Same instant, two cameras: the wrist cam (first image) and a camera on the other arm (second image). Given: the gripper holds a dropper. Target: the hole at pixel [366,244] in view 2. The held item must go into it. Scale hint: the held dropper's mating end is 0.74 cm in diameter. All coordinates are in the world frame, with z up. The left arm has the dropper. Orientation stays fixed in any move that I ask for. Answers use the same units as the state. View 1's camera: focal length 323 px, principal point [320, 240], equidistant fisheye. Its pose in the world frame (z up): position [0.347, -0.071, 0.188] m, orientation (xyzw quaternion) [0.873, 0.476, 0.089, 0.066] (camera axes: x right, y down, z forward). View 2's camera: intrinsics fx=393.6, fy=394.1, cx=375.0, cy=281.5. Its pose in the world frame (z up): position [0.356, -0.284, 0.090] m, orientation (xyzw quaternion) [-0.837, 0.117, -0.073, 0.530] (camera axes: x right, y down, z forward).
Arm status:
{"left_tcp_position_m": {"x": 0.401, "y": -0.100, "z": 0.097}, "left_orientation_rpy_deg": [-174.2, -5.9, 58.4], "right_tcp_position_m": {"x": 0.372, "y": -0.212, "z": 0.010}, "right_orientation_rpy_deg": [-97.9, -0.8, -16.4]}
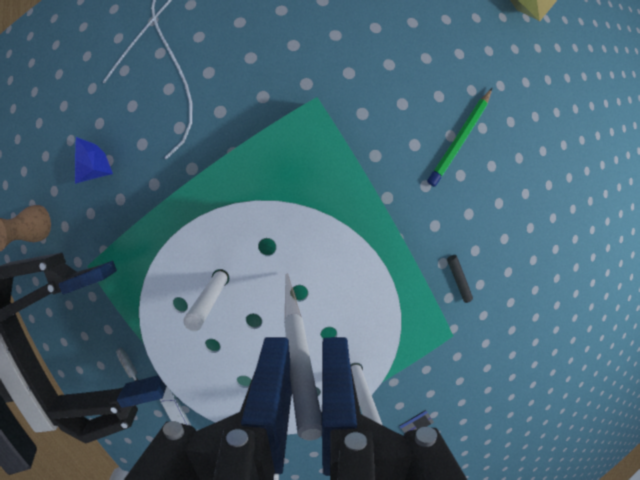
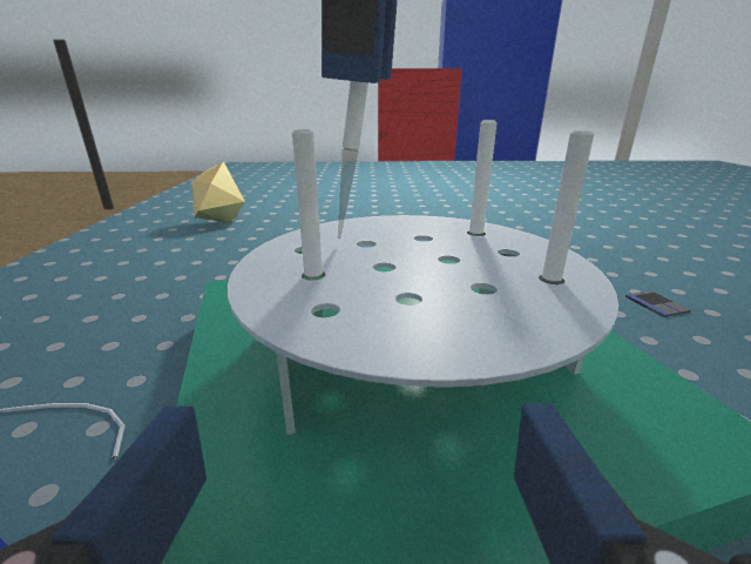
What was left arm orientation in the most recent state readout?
[-174.2, -5.9, 58.4]

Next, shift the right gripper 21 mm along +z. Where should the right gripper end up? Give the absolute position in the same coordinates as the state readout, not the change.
{"x": 0.372, "y": -0.212, "z": 0.031}
